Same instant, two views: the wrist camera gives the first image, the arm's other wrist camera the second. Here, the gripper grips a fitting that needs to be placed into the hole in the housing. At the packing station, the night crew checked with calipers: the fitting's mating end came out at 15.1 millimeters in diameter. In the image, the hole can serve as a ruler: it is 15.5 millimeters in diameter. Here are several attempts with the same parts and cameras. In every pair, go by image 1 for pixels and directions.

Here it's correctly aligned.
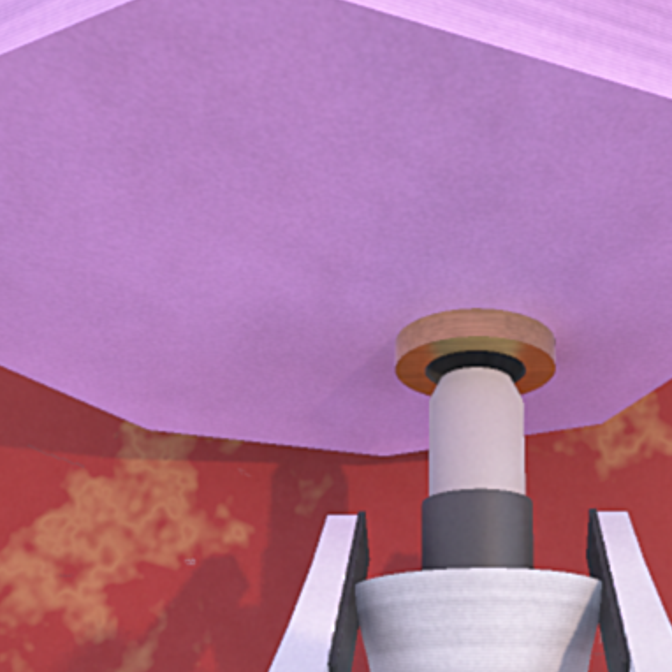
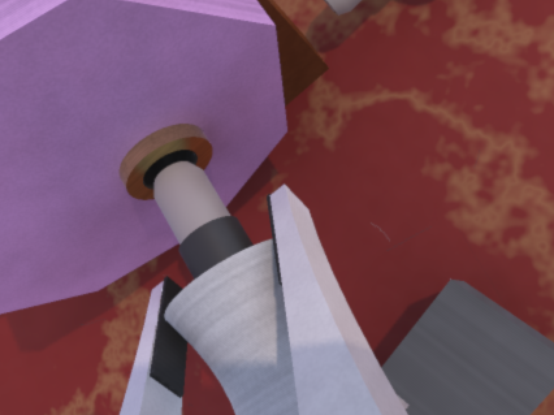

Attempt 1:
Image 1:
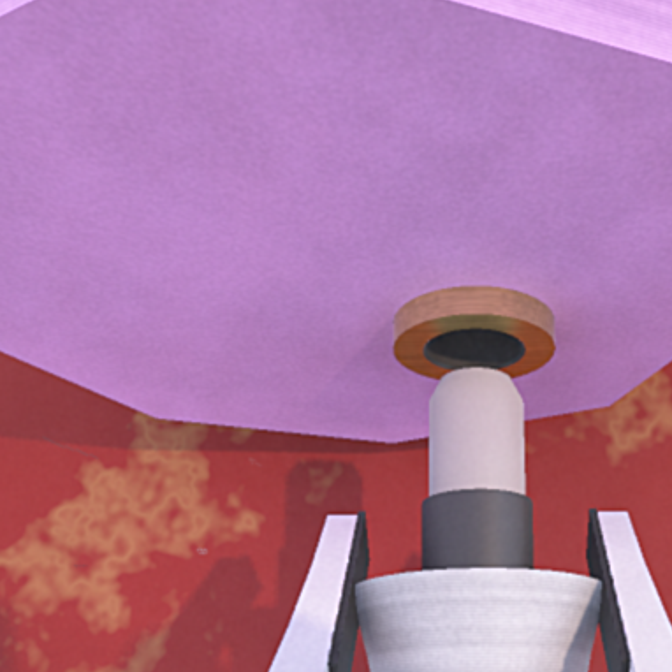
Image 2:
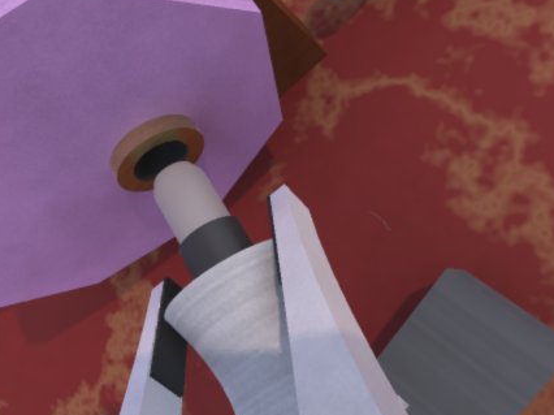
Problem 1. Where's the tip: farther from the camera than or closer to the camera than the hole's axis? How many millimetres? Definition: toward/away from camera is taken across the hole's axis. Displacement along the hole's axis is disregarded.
farther, 1.9 mm
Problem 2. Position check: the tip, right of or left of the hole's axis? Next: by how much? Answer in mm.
right, 0.2 mm
